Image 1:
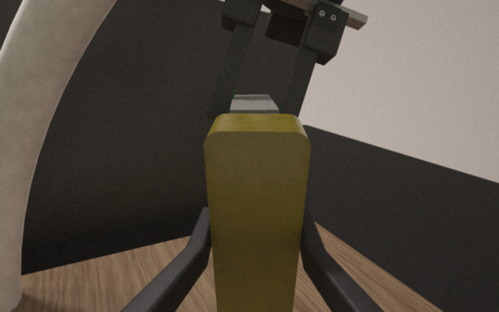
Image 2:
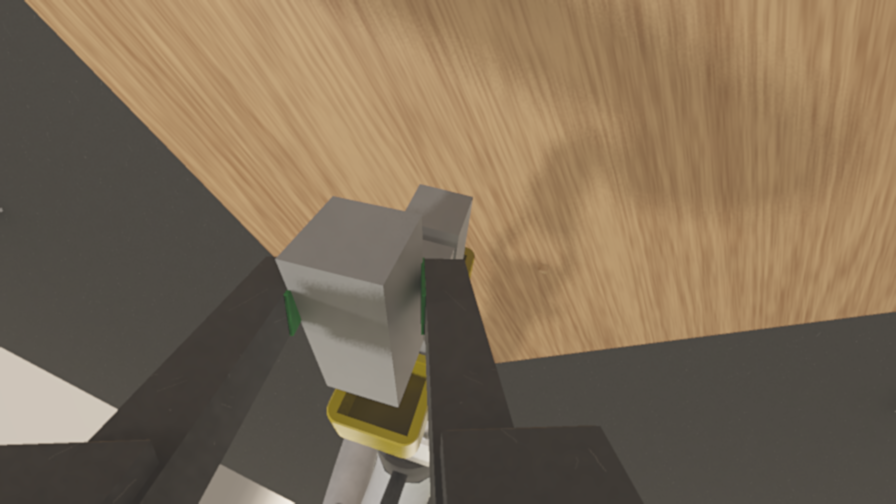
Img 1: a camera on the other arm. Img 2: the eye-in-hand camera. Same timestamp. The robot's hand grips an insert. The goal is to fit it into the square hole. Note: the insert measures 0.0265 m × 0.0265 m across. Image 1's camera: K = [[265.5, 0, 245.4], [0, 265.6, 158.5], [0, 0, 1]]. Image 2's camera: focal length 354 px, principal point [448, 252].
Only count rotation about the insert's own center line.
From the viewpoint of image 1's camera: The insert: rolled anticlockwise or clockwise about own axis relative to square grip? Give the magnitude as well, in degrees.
19° anticlockwise
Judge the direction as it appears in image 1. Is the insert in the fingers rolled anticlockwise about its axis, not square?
Yes
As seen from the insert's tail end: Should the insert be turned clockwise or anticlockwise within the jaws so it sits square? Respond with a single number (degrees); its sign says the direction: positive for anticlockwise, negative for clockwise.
19
